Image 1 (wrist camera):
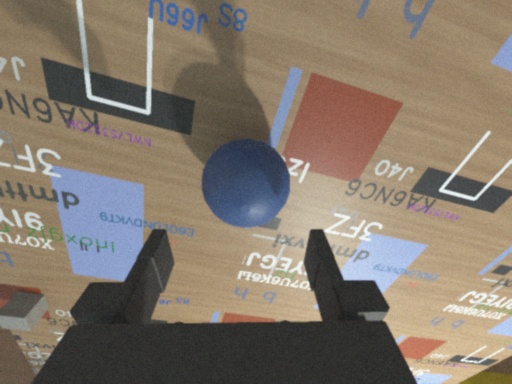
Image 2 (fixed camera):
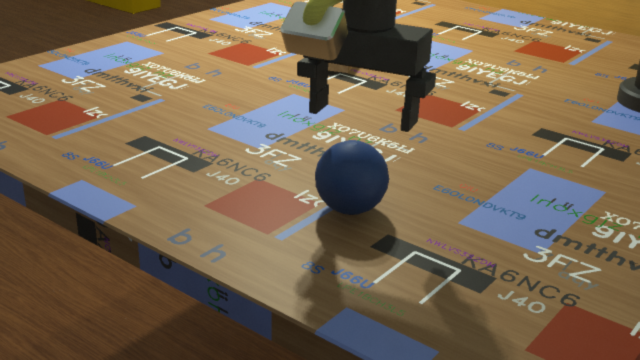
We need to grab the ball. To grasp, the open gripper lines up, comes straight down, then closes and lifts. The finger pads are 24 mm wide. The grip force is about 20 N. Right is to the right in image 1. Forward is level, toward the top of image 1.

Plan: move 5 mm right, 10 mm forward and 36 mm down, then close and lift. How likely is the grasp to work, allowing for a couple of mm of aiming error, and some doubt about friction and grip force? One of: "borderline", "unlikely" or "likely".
borderline

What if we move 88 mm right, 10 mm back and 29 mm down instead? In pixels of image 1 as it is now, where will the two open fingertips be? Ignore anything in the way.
[314, 224] and [419, 225]

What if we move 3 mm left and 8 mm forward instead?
[162, 235] and [302, 235]

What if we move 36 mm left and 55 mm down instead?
[145, 194] and [243, 195]

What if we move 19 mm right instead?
[205, 246] and [339, 246]
